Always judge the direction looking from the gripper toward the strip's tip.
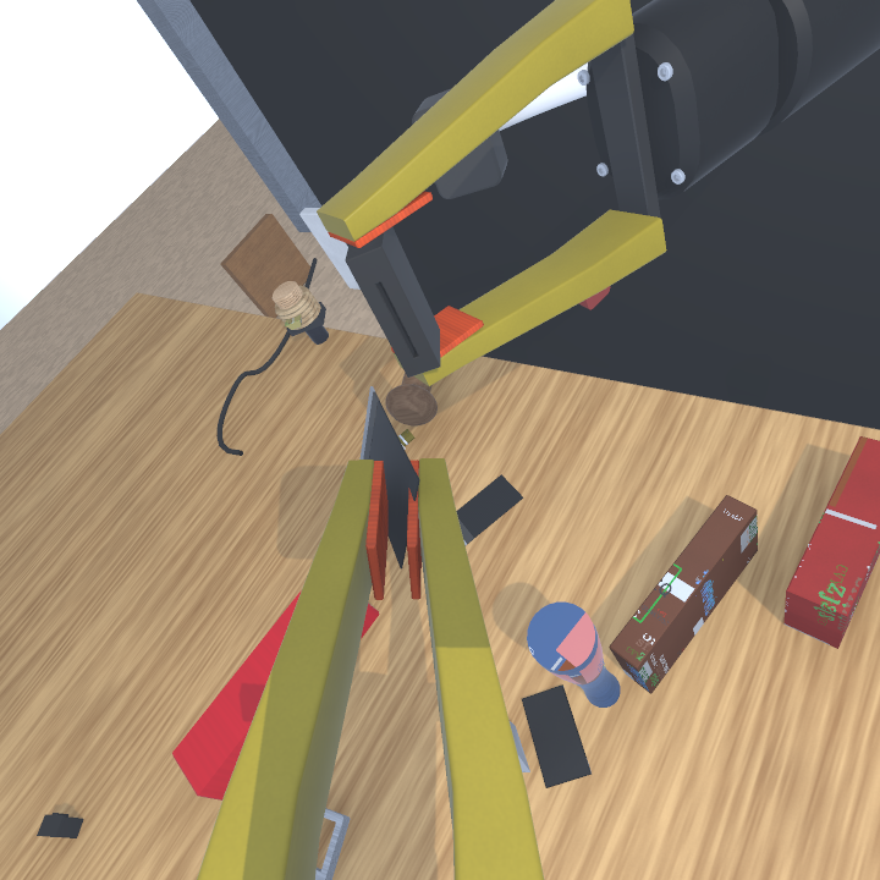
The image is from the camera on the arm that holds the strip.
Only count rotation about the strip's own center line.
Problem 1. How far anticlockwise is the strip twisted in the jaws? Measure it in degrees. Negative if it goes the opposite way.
-12
